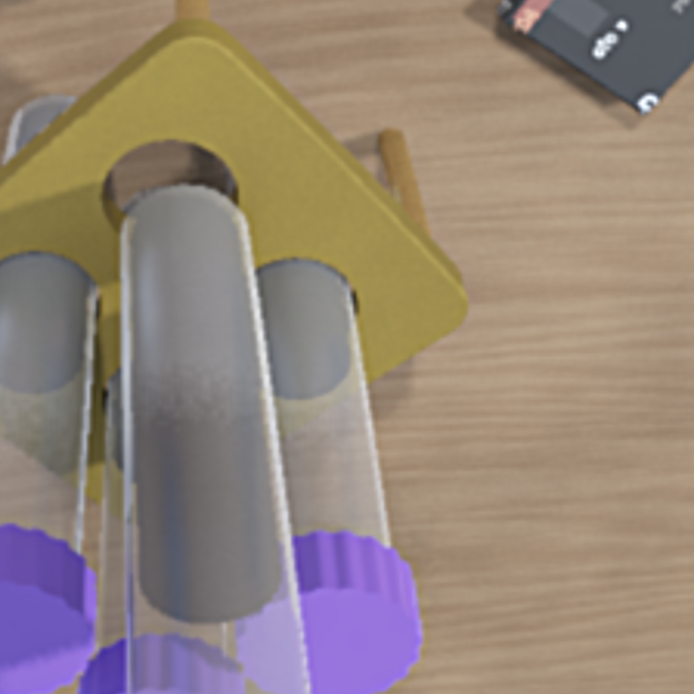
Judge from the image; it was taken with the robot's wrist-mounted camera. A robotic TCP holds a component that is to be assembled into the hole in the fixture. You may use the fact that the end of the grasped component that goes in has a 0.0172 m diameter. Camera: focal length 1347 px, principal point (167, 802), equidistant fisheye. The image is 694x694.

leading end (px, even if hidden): (184, 234)
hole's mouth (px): (169, 197)
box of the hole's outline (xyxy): [101, 140, 238, 252]
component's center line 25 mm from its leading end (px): (192, 341)
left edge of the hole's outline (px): (101, 199)
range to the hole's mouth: 19.2 cm
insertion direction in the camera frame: [0.00, -0.84, 0.54]
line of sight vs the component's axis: 32°
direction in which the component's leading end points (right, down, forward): [-0.03, -0.83, 0.56]
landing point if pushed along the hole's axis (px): (184, 210)

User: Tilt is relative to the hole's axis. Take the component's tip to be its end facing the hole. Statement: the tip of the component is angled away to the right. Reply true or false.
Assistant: false

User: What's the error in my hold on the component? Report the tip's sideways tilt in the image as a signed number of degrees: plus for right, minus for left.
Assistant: -2°

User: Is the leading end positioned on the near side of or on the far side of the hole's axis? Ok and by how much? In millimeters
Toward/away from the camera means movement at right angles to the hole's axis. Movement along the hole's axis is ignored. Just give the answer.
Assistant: 2.2 mm to the far side

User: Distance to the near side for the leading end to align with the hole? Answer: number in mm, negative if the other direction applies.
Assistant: 2.2
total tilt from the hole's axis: 2°
